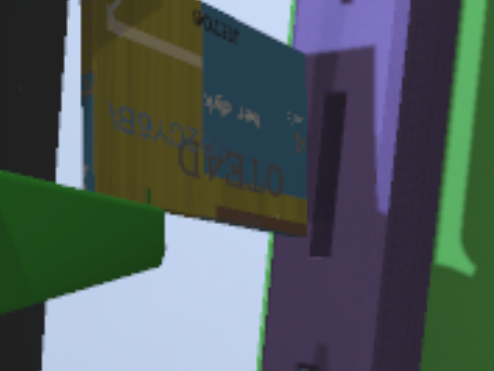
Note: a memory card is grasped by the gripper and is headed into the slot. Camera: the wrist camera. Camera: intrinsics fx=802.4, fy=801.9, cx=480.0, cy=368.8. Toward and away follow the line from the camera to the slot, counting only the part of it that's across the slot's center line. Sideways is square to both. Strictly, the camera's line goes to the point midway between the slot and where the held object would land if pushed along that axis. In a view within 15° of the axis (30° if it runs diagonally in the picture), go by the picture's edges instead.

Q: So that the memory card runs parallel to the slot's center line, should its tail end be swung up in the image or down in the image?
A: up
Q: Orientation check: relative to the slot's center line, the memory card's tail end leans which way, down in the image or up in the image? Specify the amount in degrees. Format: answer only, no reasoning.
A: 3° down
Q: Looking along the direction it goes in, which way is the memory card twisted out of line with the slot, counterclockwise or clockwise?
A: It's twisted 7° counterclockwise out of line.
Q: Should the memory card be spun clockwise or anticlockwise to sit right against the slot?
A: clockwise
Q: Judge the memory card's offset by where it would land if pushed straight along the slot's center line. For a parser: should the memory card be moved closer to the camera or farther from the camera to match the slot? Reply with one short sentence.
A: It should be moved farther from the camera.
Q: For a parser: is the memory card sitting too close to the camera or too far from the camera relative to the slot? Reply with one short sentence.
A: It is too close to the camera.
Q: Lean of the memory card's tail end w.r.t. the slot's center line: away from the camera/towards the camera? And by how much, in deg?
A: 9° away
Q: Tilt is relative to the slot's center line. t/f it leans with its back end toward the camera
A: false
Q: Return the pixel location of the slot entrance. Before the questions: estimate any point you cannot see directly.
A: [326, 175]
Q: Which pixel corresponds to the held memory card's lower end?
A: [301, 146]
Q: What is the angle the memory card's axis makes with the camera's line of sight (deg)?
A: 42
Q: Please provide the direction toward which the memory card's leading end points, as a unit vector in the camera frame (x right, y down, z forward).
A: [0.45, -0.02, 0.89]
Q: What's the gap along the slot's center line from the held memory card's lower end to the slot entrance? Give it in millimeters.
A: 18.8 mm
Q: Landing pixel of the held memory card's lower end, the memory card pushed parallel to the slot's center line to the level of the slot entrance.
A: [364, 174]
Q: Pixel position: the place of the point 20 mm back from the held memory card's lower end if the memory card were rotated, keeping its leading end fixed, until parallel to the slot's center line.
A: [206, 104]
